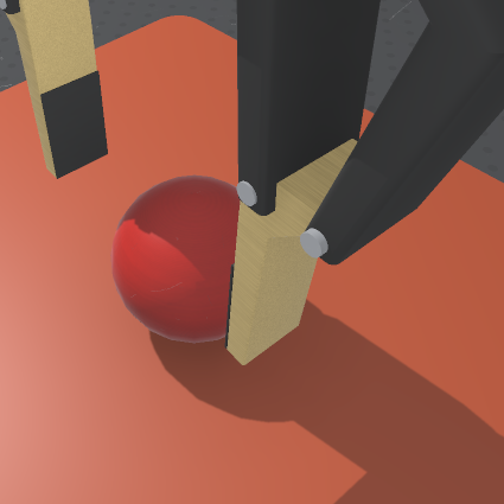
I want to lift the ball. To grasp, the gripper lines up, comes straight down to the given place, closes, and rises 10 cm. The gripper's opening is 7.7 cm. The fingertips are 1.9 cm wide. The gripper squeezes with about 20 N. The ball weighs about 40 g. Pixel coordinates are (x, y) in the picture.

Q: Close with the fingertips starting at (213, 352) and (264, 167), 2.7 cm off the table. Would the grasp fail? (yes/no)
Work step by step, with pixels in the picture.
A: Way in: clear.
The fingers overlap it by 2.3 cm from their tips.
Width at the pads: 4.9 cm
Once gripped, the pads press on it about 15° from head-on.
Weight: about 40 g
Center of mass: (194, 258), 1.4 cm horizontally from the middle of where it's gripped
The pads can hold that.
Answer: no
